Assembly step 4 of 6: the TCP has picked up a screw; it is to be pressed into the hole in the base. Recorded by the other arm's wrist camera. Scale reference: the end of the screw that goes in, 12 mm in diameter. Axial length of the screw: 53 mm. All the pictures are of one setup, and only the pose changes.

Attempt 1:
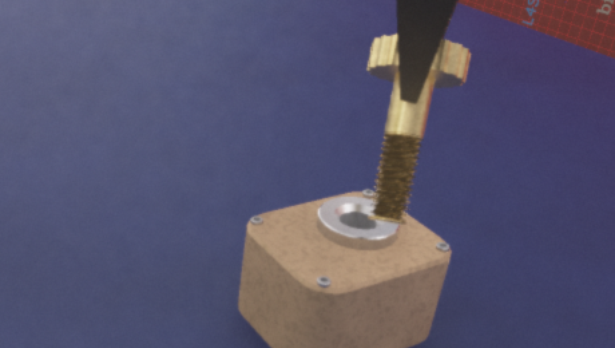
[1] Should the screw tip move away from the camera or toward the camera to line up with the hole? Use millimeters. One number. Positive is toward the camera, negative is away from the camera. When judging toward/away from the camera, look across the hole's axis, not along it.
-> -25.4
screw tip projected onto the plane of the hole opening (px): (377, 261)
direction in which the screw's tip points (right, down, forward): [-0.19, 0.98, 0.03]

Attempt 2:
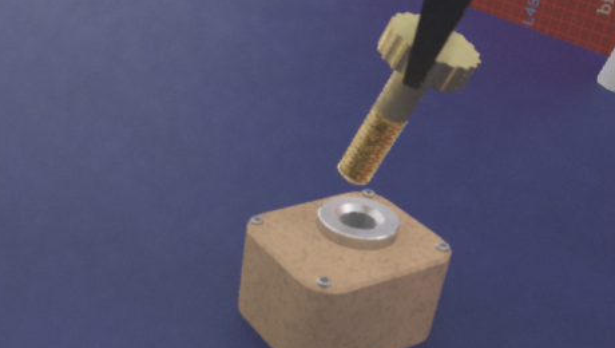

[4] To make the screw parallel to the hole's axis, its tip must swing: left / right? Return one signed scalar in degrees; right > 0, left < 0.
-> 18

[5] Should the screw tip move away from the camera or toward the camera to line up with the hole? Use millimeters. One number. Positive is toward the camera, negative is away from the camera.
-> 4.2
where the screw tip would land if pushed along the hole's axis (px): (346, 207)
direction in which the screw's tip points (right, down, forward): [-0.31, 0.69, 0.65]
